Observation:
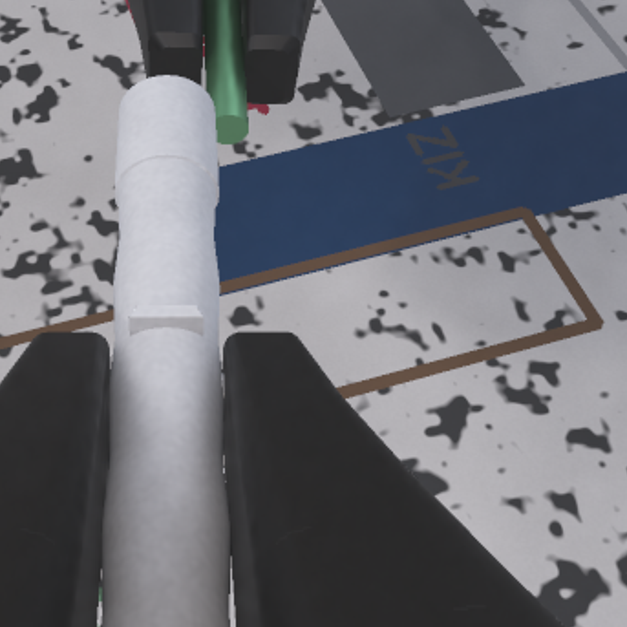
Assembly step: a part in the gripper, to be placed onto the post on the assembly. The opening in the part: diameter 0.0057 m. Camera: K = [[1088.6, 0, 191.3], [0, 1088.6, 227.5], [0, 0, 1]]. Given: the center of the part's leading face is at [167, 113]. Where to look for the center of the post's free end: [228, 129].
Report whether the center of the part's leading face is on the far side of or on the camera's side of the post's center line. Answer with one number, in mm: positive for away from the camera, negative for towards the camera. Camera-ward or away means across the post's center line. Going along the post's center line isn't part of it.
-7.2
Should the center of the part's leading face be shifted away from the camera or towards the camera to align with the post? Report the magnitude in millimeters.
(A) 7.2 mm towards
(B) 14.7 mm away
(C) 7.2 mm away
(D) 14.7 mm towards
C
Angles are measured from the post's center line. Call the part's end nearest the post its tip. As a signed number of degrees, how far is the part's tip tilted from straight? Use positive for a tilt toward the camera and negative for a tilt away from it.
-6°
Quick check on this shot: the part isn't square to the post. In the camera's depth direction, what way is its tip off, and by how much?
Away from the camera, 6°
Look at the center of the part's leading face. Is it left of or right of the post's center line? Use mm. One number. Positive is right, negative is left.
-7.4
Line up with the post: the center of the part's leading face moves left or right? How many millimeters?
7.4 mm right
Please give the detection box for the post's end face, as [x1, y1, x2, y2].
[207, 115, 248, 144]
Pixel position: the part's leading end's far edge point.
[169, 150]
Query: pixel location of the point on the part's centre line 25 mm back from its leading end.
[166, 265]
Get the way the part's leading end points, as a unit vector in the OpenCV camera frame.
[-0.01, -0.69, 0.72]
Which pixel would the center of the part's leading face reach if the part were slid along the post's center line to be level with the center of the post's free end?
[167, 89]
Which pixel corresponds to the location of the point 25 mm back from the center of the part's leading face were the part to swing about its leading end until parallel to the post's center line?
[167, 282]
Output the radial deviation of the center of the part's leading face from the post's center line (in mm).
10.3
